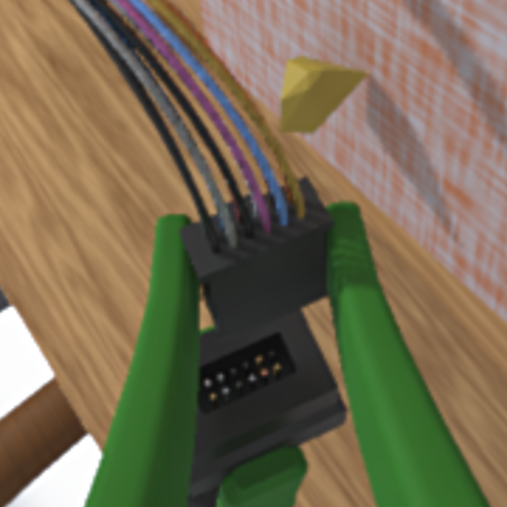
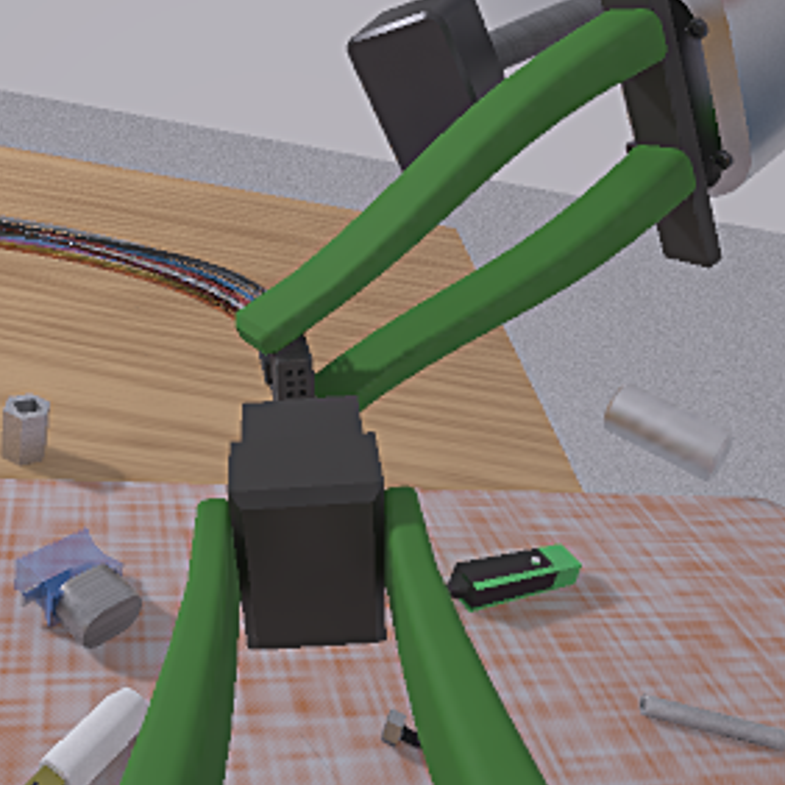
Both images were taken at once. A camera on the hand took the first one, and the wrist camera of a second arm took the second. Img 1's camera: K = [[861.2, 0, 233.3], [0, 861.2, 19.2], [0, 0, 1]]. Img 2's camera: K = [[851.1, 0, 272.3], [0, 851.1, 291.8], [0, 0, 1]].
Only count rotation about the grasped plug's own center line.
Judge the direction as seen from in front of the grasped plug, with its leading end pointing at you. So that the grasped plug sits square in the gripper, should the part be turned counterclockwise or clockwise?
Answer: counterclockwise

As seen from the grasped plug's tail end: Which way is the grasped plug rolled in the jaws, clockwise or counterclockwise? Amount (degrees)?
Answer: counterclockwise, 20°

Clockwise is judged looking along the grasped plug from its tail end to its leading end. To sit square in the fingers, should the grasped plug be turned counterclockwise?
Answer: no

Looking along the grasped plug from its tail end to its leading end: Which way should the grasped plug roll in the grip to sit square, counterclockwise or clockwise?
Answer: clockwise
